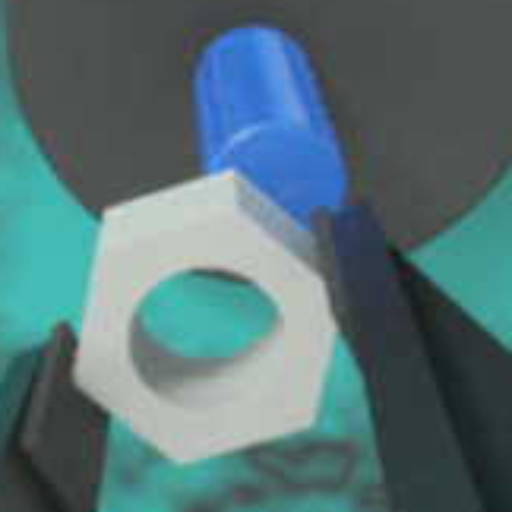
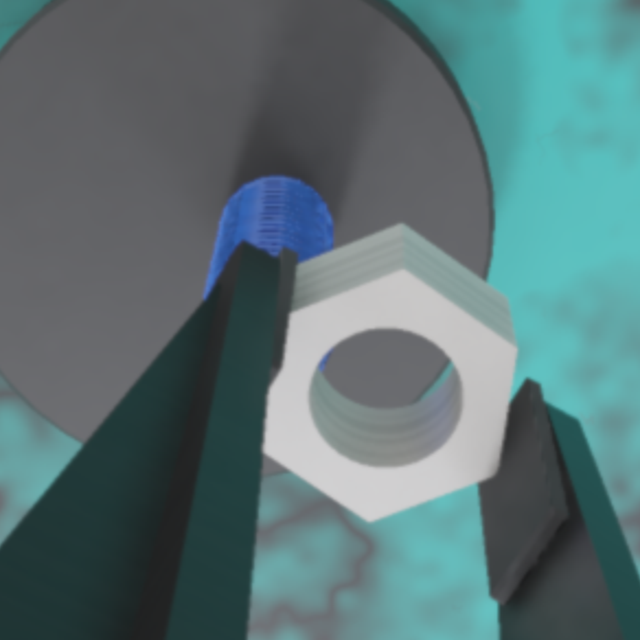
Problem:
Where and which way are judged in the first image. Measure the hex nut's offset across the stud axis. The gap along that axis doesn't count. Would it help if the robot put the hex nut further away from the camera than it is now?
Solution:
No

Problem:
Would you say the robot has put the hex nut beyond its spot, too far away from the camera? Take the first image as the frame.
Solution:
Yes

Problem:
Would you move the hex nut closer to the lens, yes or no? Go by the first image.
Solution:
Yes

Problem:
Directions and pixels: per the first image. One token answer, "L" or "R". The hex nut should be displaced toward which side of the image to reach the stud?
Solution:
R

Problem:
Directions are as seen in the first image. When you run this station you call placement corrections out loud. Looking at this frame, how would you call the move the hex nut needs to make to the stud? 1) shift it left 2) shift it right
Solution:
2

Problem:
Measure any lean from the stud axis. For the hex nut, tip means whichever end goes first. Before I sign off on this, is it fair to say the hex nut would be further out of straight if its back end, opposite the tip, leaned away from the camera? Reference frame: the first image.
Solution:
No

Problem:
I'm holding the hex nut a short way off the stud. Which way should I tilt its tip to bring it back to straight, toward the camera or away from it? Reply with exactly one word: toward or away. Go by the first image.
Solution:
toward

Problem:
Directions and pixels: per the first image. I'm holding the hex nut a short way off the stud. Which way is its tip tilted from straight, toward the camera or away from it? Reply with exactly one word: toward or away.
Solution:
away
